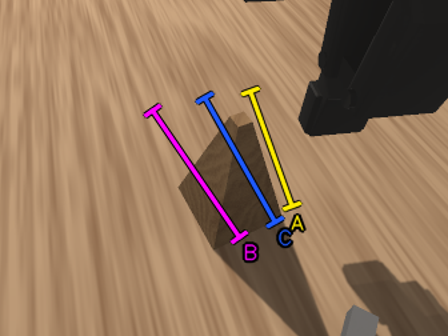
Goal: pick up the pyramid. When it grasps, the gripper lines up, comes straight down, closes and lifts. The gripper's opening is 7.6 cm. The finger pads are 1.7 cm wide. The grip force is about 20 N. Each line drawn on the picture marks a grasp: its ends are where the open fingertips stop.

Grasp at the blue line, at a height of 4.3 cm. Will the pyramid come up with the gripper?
Yes.
